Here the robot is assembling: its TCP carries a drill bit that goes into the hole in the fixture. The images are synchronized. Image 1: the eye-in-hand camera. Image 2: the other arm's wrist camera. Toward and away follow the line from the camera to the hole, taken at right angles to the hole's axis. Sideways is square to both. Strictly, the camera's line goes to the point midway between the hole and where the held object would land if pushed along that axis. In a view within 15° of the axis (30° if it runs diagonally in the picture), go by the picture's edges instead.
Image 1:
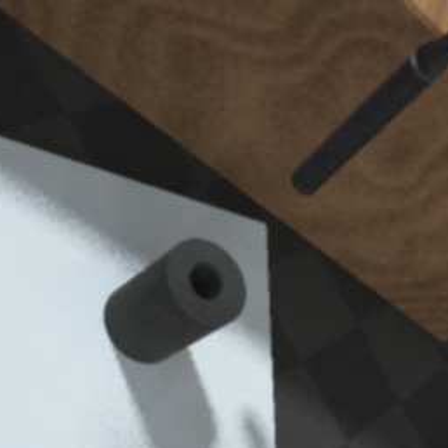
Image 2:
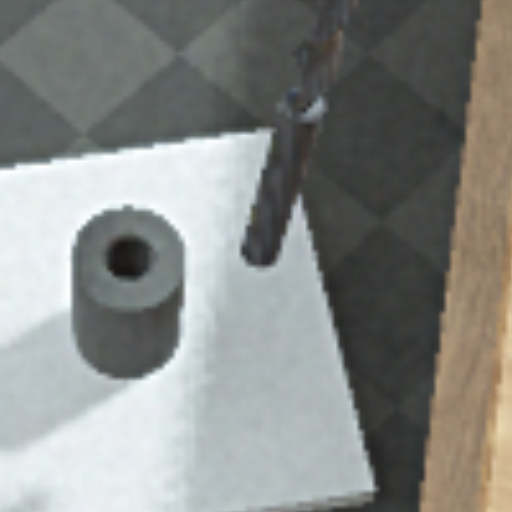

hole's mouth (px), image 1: (207, 282)
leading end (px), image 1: (301, 184)
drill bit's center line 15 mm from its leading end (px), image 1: (376, 112)
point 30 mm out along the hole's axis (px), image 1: (367, 178)
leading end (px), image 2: (259, 253)
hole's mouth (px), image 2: (128, 257)
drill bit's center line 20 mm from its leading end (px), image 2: (297, 126)
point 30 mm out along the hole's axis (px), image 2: (132, 93)
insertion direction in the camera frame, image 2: [0.05, 0.51, 0.86]
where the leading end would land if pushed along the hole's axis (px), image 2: (251, 304)
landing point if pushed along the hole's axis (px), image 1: (252, 218)
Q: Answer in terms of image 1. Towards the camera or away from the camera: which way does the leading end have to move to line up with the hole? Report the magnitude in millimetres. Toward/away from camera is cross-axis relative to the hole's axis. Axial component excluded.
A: 12 mm towards
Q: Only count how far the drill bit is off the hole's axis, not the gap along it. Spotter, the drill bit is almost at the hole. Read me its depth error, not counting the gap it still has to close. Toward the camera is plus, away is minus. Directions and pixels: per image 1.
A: -12 mm
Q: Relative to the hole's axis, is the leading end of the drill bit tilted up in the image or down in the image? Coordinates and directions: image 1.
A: down
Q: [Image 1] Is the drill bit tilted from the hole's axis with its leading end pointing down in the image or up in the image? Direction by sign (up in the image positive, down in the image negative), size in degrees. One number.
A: -6.5
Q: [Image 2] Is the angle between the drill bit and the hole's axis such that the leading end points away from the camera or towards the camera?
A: towards
